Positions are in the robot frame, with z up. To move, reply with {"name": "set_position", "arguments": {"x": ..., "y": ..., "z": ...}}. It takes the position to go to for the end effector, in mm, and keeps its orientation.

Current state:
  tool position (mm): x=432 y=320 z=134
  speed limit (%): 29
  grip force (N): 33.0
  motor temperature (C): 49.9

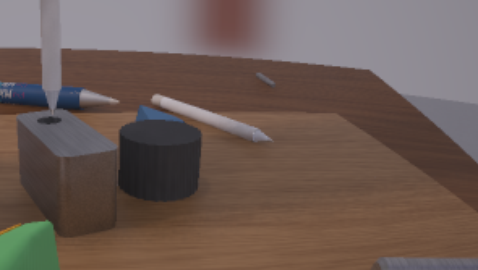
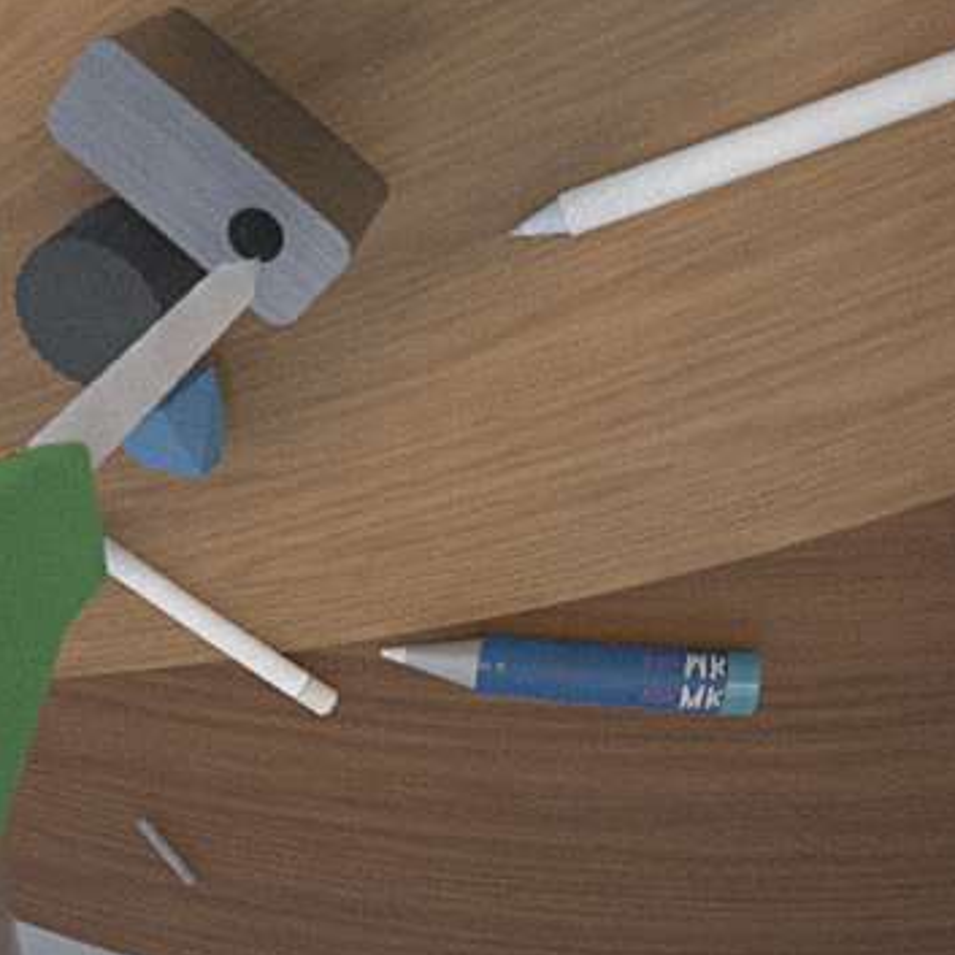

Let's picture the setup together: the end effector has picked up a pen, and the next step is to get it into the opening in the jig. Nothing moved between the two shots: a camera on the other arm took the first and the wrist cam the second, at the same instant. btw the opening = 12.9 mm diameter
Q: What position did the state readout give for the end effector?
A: x=432 y=320 z=134
